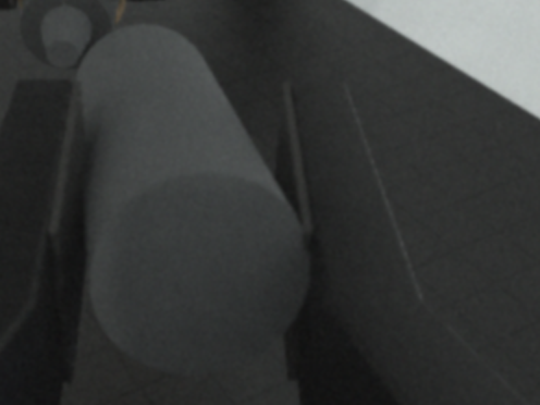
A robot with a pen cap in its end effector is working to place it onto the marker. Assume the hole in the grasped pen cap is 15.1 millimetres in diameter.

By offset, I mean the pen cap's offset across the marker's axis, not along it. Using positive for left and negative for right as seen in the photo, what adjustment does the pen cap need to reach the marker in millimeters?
+11.2 mm

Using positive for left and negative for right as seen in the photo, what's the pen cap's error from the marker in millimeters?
-11.2 mm

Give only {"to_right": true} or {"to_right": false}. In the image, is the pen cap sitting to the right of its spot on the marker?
{"to_right": true}

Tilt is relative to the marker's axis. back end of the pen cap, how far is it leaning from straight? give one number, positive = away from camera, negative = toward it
-14°

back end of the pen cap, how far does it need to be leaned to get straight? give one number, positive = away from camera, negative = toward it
+14°

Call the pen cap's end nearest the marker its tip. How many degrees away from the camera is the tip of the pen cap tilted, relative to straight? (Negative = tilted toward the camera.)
14°

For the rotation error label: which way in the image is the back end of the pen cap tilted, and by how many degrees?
Right, 4°

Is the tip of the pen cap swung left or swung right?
It's swung left.
